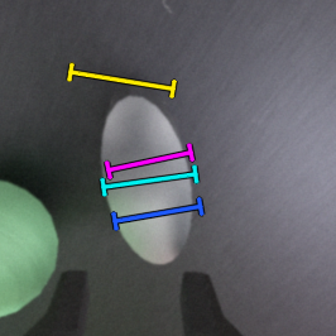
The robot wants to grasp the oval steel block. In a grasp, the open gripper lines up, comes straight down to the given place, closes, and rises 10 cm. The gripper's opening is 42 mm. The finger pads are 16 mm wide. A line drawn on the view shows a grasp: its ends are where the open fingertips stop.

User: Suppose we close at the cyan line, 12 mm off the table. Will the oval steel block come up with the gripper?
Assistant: Yes
